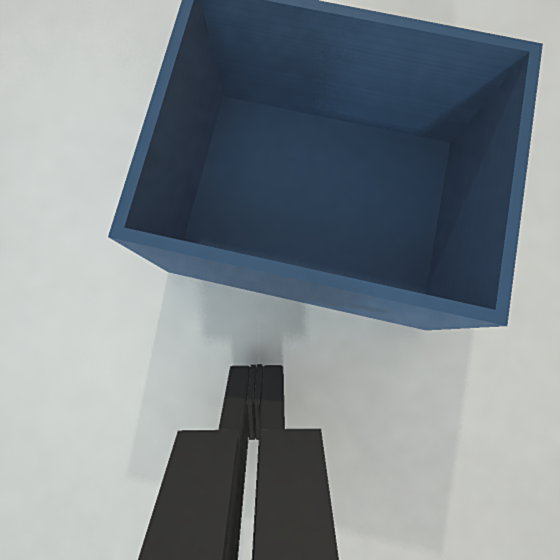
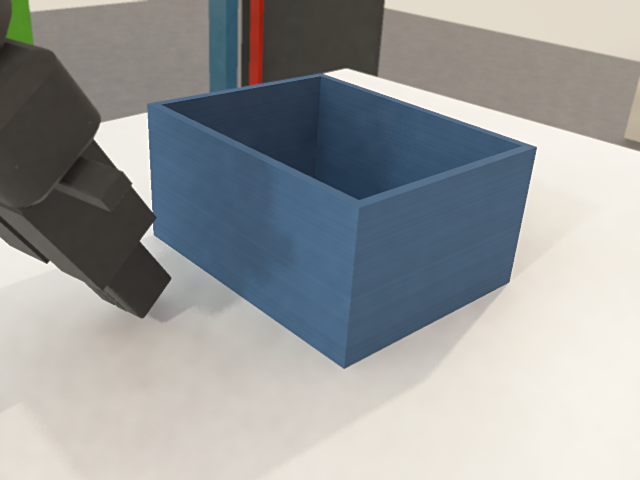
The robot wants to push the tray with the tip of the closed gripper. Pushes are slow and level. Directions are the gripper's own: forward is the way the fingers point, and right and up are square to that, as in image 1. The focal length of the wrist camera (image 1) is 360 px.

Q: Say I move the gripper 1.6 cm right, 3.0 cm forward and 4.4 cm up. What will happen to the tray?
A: It slides along with almost no turn.

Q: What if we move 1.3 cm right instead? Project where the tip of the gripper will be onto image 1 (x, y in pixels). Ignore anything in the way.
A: (288, 380)
